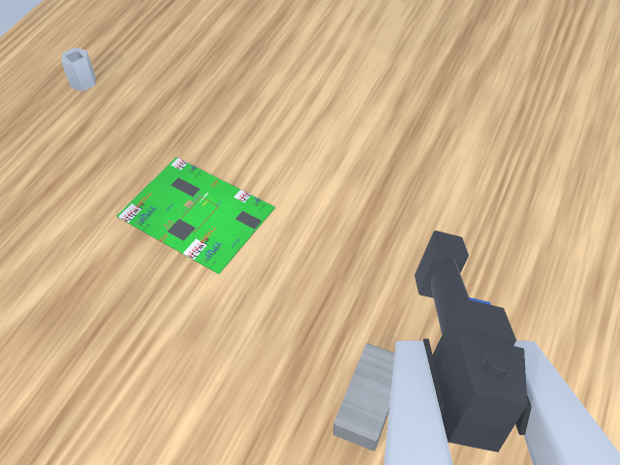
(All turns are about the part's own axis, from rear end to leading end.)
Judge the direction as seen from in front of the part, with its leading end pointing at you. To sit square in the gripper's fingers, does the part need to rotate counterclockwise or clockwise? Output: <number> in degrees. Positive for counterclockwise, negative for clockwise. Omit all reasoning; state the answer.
-16
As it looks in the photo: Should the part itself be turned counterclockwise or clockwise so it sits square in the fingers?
counterclockwise
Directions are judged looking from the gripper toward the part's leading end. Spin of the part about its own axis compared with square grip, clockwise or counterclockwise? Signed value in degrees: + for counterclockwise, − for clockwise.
-16
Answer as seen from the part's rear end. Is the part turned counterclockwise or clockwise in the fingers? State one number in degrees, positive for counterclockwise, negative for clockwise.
-16
